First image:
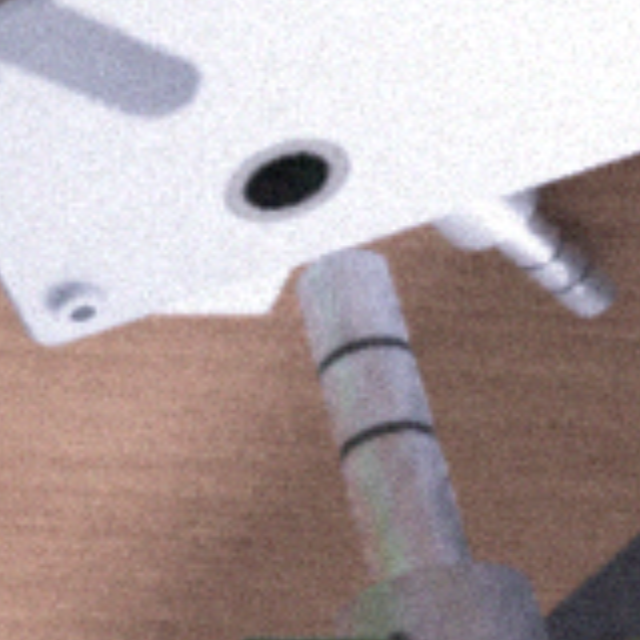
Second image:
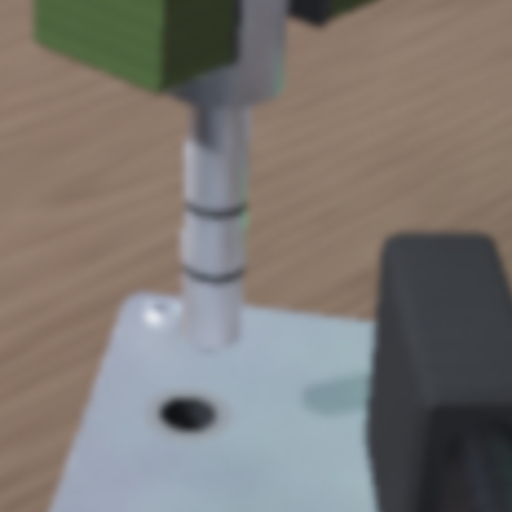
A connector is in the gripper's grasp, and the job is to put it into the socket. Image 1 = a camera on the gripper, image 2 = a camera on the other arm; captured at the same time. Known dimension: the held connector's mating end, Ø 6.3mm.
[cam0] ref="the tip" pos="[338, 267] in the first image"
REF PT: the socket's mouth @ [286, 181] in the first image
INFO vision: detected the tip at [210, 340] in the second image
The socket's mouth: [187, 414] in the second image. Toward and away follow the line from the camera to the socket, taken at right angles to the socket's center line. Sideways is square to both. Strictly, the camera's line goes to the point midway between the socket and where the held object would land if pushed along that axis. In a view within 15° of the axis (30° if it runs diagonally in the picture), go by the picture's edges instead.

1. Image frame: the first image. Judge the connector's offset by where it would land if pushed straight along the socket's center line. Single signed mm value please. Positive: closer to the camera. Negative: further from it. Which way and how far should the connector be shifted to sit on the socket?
-2.2
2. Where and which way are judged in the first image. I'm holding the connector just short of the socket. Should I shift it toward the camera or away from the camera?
I should shift it away from the camera.
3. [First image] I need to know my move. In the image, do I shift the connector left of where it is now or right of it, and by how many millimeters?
Left of it, 1.7 mm
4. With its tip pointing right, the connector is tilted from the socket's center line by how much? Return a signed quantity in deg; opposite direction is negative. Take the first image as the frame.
1.5
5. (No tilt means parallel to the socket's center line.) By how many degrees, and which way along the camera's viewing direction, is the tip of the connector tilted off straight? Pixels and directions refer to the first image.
1.7° toward the camera
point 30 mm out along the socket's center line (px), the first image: [377, 481]
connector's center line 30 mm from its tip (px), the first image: [431, 607]
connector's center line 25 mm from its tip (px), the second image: [218, 128]
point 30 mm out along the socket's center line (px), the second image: [202, 181]
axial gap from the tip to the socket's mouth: 11.8 mm
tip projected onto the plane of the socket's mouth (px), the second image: [204, 426]
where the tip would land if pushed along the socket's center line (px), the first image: [303, 156]
